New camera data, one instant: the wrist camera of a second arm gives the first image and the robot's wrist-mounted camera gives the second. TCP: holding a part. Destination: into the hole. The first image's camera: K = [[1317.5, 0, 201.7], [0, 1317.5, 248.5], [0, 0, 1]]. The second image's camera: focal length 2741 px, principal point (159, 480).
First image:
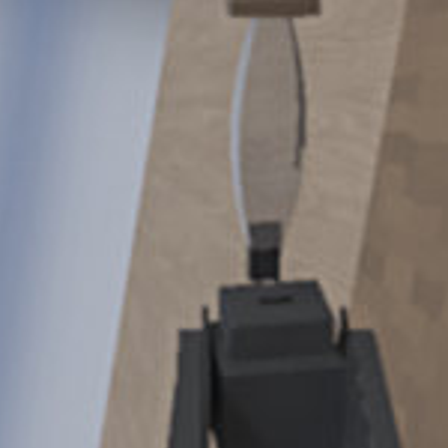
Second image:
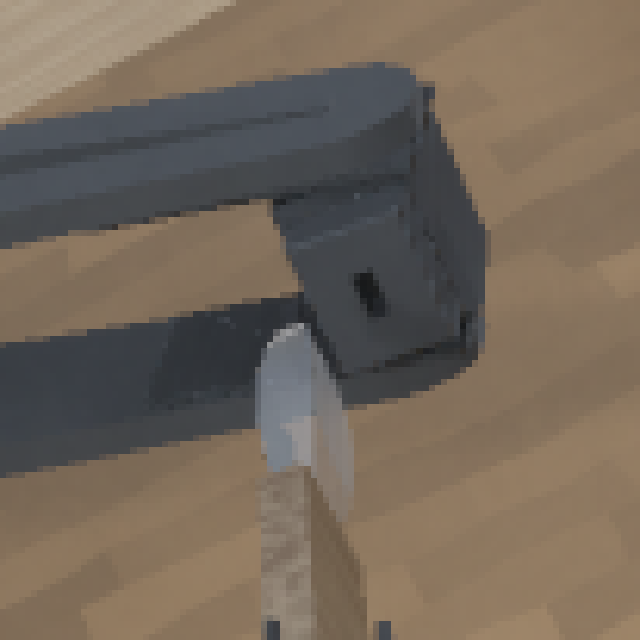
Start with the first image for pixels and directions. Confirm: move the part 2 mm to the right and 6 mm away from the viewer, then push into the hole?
Not yet. Tilt the part's rear end 7 deg toward the viewer, pivoting on its tip. Then make that move, and push it straight in.
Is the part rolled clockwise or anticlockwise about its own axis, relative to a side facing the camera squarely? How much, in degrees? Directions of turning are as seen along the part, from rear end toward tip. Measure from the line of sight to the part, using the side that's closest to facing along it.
Hard to tell from this view: probably between 6 deg clockwise and 37 deg anticlockwise. I'd look again from closer, or from another side.
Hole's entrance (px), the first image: (276, 300)
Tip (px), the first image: (263, 279)
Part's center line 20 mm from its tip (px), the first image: (268, 132)
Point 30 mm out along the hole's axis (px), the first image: (279, 95)
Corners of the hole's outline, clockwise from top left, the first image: (257, 298), (291, 295), (294, 302), (260, 305)
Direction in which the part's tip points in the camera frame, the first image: [-0.02, 0.94, 0.35]
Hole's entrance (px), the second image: (371, 295)
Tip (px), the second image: (299, 320)
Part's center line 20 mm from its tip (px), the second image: (305, 430)
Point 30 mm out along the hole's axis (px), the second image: (345, 460)
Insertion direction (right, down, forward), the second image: [0.14, -0.51, 0.85]
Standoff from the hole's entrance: 6 mm
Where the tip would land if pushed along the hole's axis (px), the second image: (305, 288)
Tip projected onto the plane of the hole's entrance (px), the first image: (262, 321)
